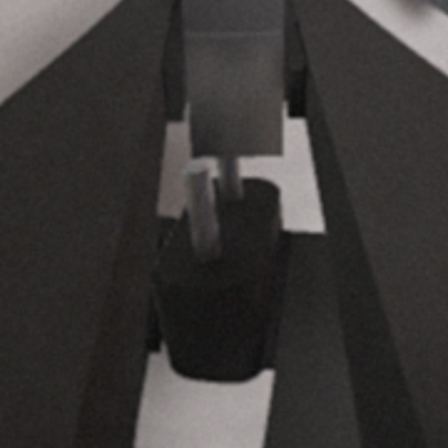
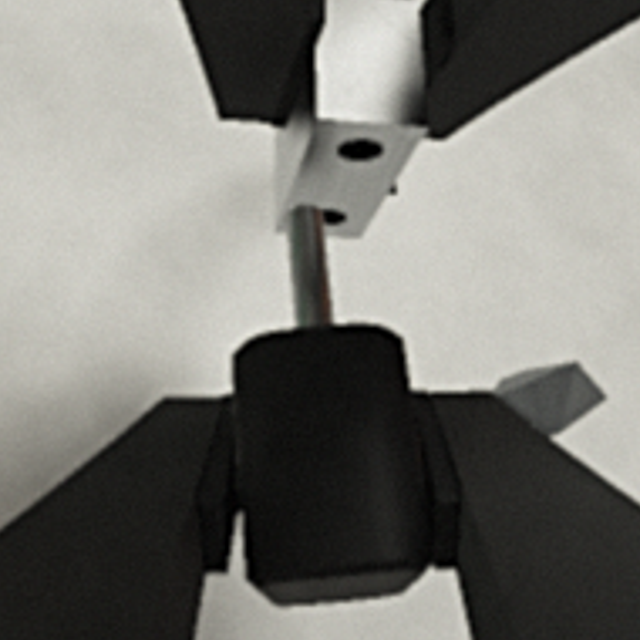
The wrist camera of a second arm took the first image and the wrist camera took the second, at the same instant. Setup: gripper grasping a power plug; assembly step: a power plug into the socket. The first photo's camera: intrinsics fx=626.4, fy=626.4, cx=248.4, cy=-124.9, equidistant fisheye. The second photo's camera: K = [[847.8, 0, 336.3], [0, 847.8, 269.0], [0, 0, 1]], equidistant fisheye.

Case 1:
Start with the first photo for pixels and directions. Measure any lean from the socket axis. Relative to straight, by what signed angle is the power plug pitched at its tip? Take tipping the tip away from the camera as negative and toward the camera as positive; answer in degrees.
-5.5°

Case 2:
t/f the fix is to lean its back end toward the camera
false

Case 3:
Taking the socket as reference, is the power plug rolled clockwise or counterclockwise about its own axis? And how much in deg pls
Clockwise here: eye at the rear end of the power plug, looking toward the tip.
Counterclockwise, 12.3 deg

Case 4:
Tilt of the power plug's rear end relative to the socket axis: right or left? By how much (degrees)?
Right, 3.3 deg

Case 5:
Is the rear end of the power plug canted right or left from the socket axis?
Right

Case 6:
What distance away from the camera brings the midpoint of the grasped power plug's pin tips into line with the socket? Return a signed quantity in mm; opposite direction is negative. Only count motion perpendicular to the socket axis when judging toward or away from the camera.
-2.0
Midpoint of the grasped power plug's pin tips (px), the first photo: (210, 140)
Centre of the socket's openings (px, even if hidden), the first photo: (235, 104)
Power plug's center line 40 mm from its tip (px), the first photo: (232, 312)
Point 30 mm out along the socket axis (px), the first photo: (239, 241)
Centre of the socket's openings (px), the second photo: (342, 186)
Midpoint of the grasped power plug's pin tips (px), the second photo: (306, 249)
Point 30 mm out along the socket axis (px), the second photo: (348, 419)
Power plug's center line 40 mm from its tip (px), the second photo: (338, 575)
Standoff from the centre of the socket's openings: 8.2 mm
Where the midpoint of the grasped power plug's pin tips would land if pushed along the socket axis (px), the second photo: (305, 190)
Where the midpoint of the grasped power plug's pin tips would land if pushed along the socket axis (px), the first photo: (208, 99)
